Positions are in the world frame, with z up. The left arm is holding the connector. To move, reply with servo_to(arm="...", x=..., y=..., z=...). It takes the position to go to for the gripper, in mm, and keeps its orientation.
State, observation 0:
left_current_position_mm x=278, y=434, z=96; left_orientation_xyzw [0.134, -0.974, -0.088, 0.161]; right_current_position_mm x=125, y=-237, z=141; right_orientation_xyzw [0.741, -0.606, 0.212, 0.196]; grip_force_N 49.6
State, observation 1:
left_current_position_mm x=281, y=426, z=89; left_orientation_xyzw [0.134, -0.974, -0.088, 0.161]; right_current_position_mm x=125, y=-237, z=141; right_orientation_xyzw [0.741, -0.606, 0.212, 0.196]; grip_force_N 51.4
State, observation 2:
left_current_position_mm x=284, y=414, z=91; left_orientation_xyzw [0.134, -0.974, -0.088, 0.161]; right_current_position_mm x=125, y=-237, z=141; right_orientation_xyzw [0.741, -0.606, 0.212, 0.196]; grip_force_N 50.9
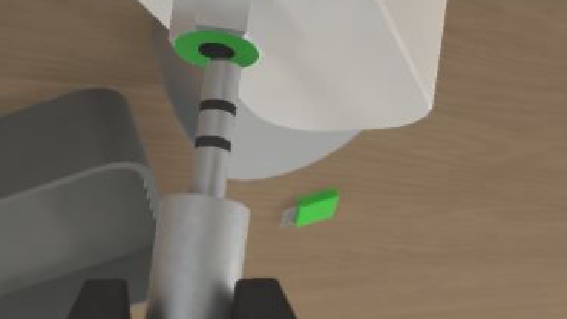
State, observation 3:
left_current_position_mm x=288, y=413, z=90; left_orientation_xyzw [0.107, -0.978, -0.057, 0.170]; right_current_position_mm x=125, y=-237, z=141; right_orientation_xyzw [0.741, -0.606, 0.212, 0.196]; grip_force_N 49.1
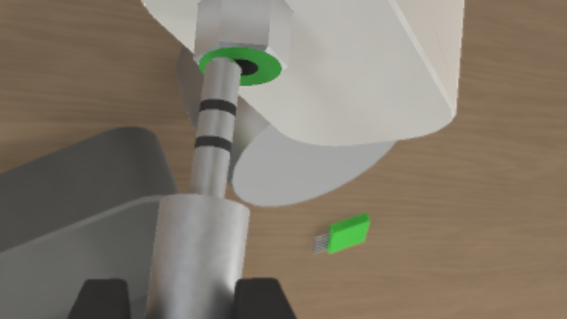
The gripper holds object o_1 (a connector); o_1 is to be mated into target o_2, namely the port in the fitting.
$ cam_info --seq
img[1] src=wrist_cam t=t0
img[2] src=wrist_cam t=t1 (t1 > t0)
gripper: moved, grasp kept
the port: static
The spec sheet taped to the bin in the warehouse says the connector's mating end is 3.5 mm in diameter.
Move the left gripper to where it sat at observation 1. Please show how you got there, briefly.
Now at x=288, y=413, z=90
Move by x=-7, y=13, z=-1
x: 288 - 7 = 281
y: 413 + 13 = 426
z: 90 - 1 = 89
Answer: servo_to(arm="left", x=281, y=426, z=89)
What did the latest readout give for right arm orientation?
[0.741, -0.606, 0.212, 0.196]
